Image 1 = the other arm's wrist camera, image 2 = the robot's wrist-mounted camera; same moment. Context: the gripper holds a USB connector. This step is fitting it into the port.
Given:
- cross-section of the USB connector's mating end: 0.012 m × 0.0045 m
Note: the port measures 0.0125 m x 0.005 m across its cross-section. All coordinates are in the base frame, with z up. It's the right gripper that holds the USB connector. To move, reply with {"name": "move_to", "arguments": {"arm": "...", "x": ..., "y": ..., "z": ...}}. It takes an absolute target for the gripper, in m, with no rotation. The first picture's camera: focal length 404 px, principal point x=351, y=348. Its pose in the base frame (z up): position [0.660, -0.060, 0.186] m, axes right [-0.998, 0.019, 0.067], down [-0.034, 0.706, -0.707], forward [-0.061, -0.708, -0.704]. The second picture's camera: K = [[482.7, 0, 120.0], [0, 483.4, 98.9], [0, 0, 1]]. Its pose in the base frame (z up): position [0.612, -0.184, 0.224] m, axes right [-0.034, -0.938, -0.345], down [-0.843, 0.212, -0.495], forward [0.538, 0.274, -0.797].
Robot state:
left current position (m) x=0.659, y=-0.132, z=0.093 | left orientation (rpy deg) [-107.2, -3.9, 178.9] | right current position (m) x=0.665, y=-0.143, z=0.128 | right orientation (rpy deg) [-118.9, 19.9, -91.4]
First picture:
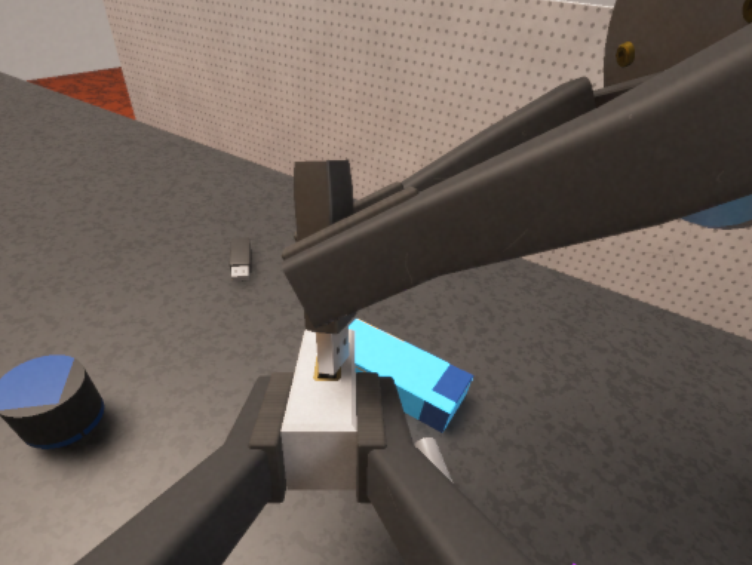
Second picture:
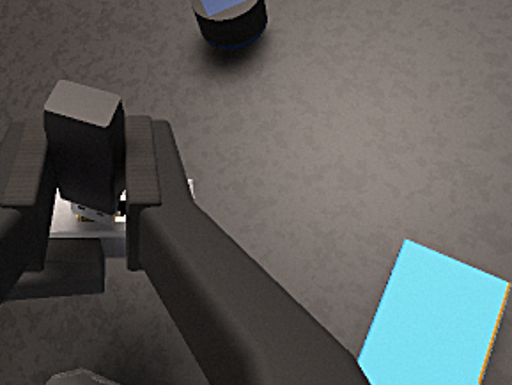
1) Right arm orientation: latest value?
[-118.9, 19.9, -91.4]
